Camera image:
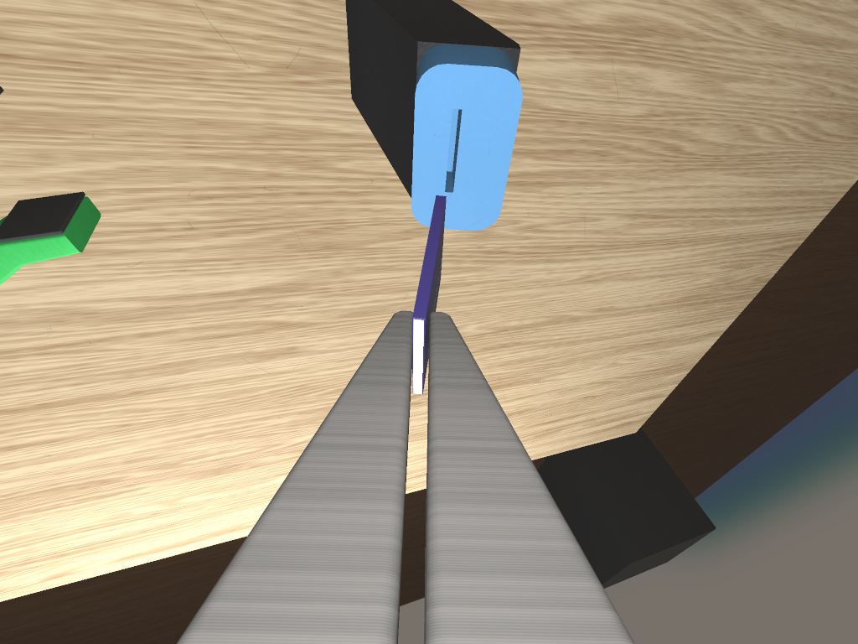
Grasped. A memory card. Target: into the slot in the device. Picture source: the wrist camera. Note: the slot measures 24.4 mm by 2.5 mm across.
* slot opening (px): (452, 153)
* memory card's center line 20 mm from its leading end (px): (426, 309)
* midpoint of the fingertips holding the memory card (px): (421, 321)
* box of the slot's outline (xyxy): [444, 108, 462, 192]
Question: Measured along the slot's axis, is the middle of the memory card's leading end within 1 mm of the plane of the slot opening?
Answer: no
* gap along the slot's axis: 39.5 mm
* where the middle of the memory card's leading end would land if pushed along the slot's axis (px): (438, 156)
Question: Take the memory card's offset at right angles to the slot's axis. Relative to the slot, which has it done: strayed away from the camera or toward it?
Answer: away
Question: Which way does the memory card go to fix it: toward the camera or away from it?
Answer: Toward the camera, 0.7 mm.
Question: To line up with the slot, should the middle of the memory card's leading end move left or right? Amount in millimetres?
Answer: 4.0 mm right
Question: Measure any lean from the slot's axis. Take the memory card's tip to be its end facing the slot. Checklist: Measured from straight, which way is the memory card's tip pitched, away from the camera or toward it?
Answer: The tip is pitched 5° toward the camera.
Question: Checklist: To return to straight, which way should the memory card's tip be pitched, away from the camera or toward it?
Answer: The tip should be pitched 5° away from the camera.
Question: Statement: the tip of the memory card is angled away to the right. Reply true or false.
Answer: true
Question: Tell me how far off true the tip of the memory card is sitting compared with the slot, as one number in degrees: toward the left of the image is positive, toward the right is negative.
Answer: -7°
